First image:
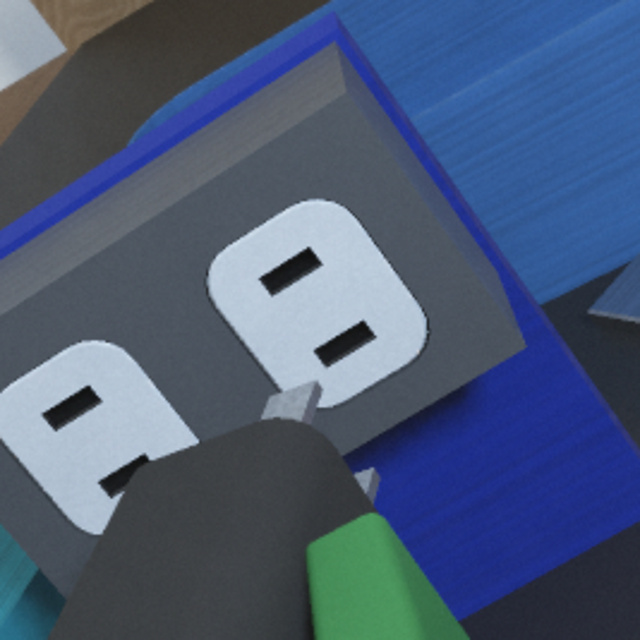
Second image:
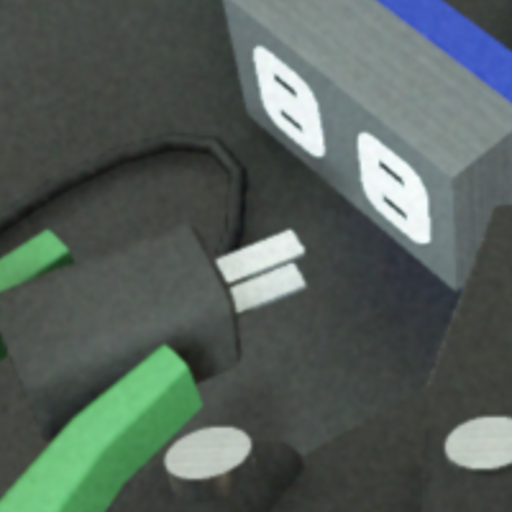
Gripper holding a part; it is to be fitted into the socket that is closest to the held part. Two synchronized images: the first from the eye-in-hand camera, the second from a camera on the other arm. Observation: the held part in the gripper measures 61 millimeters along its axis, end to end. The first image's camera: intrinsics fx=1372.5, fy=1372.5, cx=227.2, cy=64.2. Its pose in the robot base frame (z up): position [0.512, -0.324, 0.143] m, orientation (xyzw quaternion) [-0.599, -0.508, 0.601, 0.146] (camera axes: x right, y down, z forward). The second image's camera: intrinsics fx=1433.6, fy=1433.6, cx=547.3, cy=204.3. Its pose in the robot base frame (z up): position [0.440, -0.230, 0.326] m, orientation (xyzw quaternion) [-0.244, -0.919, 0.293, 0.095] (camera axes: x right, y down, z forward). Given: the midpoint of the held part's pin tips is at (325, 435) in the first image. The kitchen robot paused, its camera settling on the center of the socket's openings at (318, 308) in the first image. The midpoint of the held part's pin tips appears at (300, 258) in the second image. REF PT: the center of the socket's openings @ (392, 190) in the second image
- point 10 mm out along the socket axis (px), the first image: (322, 345)
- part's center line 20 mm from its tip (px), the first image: (284, 557)
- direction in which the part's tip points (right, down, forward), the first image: [0.27, -0.37, 0.89]
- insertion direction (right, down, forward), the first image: [0.01, -0.29, 0.96]
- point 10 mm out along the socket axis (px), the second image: (359, 216)
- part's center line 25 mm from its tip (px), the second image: (190, 303)
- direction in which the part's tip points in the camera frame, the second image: [0.85, -0.36, 0.38]
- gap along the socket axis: 25.6 mm
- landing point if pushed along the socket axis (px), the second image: (387, 191)
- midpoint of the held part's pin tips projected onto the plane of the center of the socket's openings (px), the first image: (314, 327)
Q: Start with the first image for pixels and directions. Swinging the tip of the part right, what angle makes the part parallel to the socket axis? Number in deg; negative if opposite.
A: -16
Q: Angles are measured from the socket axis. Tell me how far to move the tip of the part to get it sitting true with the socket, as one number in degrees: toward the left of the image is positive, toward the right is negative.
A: 16°
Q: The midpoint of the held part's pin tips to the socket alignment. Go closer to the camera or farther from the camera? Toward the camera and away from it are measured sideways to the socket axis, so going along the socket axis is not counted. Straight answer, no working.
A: closer
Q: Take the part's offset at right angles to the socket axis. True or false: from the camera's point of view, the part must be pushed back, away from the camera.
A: False
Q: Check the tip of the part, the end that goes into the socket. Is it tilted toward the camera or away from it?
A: Toward the camera
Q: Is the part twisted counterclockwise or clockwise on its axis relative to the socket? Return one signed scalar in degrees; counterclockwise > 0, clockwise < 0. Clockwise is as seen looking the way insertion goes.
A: -3
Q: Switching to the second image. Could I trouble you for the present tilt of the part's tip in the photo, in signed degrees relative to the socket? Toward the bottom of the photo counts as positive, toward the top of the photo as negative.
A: +15°
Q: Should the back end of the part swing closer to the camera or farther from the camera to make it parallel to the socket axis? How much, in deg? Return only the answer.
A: 5° closer
